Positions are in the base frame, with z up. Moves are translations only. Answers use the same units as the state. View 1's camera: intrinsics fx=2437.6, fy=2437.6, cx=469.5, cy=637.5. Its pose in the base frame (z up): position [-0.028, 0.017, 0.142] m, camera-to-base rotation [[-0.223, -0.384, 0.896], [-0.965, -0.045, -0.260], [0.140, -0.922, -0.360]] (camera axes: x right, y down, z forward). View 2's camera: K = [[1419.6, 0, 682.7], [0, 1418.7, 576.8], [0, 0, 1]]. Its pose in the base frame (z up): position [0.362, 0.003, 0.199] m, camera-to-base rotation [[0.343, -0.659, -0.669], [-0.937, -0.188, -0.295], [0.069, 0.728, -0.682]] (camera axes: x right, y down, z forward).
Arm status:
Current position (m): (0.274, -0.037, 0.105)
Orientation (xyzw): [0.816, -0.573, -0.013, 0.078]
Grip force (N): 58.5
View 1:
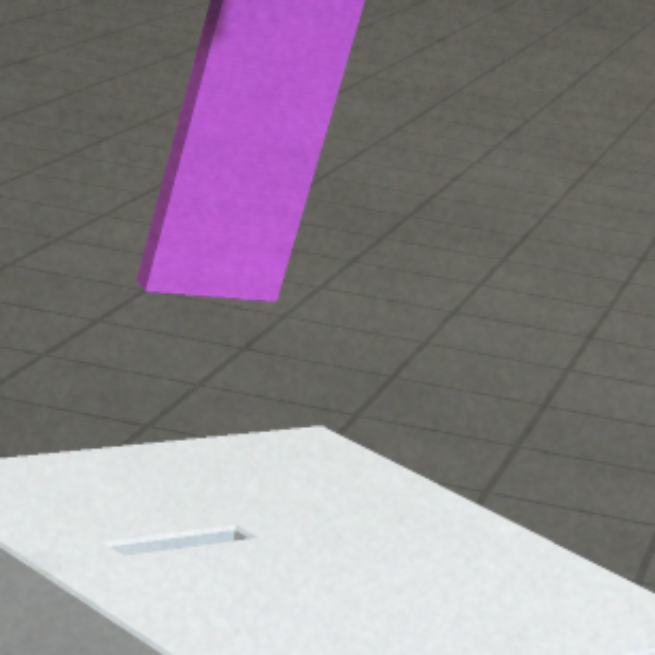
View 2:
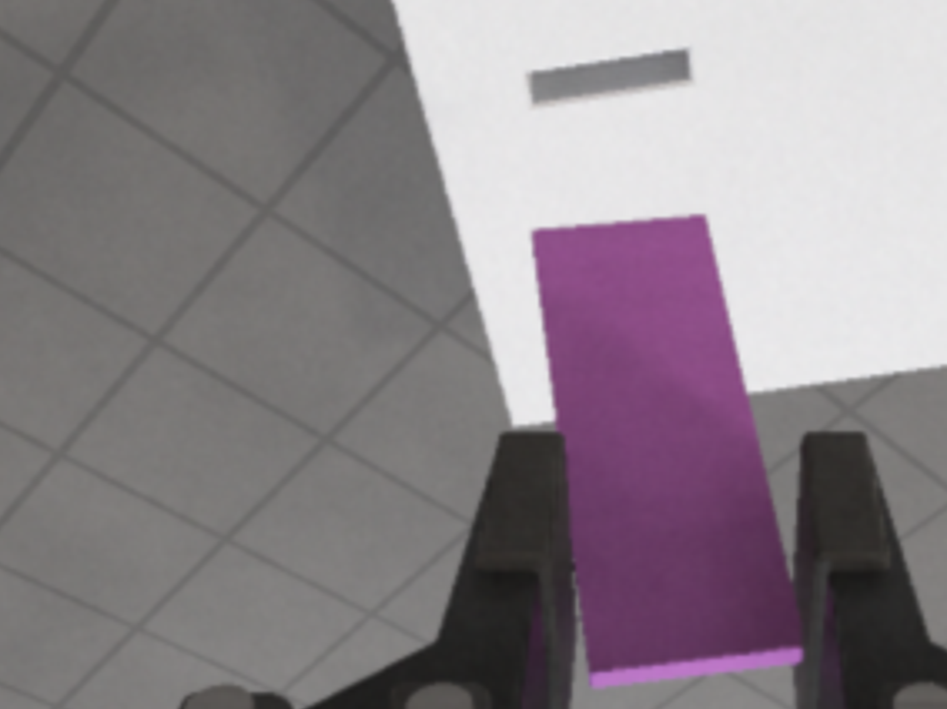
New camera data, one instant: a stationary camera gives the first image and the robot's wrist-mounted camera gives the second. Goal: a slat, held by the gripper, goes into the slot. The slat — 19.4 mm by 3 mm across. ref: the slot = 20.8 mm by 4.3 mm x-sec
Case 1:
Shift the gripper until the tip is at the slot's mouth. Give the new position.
(0.274, -0.037, 0.071)

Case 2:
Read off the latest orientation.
[0.816, -0.573, -0.013, 0.078]

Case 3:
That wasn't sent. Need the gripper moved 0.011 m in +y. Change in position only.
(0.000, 0.011, 0.000)
